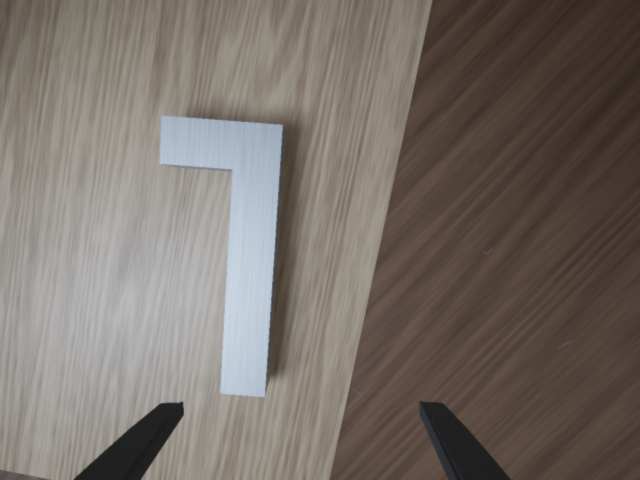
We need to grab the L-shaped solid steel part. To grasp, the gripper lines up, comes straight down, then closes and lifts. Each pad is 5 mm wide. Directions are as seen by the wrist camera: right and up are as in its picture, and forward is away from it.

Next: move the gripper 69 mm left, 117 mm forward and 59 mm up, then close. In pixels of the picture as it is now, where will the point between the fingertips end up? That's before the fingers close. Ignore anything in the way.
(199, 231)

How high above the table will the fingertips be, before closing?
14 mm

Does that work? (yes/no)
no

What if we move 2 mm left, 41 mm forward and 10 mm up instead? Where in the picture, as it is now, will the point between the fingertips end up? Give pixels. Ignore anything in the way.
(300, 343)

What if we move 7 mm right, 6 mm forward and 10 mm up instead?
(323, 371)

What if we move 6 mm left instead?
(282, 407)
